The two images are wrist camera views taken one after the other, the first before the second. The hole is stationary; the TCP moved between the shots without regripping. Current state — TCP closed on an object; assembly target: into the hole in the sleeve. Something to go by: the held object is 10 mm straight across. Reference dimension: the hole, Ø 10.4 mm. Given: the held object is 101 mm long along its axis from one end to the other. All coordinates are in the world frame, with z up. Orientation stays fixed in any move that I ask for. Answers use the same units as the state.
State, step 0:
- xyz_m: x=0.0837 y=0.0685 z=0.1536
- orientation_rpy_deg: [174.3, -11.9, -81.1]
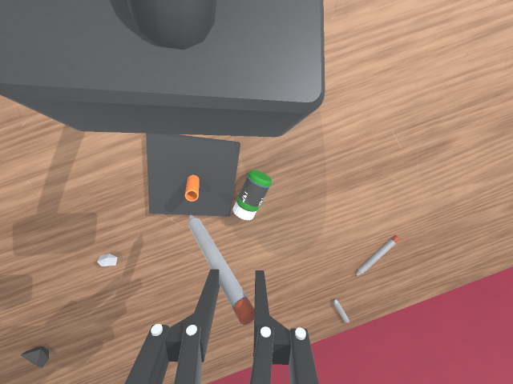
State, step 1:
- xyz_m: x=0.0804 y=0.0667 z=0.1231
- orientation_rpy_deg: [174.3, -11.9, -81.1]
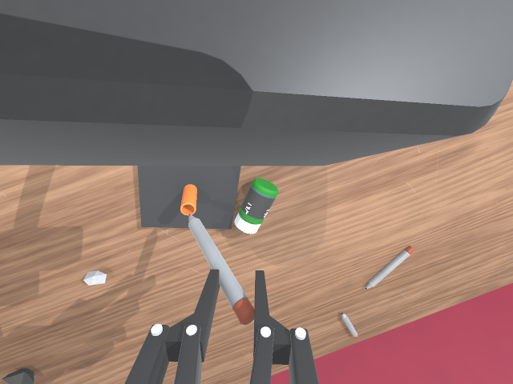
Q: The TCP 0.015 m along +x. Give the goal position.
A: x=0.0954 y=0.0667 z=0.1231
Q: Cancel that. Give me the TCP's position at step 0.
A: x=0.0837 y=0.0685 z=0.1536
